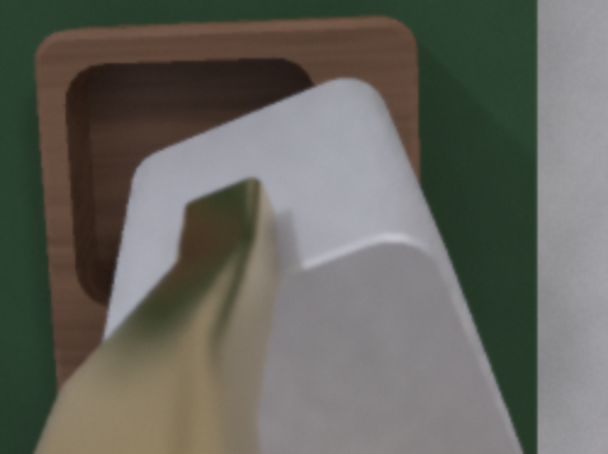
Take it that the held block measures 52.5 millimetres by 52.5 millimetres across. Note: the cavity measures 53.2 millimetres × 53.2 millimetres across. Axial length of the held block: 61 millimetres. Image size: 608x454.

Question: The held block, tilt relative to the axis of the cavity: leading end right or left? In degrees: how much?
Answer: left, 6°
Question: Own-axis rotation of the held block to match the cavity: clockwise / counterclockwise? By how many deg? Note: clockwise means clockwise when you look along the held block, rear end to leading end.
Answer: clockwise, 21°
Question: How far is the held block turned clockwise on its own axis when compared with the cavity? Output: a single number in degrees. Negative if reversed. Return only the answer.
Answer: -21
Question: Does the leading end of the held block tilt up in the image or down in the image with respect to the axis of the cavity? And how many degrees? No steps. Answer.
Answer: up, 16°
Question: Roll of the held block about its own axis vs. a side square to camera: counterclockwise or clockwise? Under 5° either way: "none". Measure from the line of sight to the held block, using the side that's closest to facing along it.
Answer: counterclockwise
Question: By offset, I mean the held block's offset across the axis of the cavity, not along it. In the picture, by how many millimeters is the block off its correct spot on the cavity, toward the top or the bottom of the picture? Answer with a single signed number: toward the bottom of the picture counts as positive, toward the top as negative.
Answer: +6 mm
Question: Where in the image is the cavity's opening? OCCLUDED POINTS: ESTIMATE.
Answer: (193, 186)
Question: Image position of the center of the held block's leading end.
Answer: (293, 225)
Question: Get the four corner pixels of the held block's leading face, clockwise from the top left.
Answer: (123, 168), (365, 68), (454, 280), (229, 363)
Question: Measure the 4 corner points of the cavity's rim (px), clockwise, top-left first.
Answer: (62, 65), (315, 56), (323, 306), (78, 308)
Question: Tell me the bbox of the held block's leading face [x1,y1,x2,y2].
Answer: [123, 68, 454, 363]
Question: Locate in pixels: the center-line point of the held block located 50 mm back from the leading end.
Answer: (311, 377)
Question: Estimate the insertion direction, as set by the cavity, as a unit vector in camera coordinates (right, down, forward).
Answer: [0.11, -0.15, 0.98]
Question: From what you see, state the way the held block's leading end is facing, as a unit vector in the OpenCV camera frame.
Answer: [0.00, -0.41, 0.91]
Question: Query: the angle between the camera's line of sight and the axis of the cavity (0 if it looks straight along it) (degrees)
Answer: 14°
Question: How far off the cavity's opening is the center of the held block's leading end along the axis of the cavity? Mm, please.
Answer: Unclear from nearly end-on: about 0 to 14 mm. A look from the side would help.
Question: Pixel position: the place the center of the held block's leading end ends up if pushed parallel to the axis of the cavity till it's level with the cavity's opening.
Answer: (295, 215)
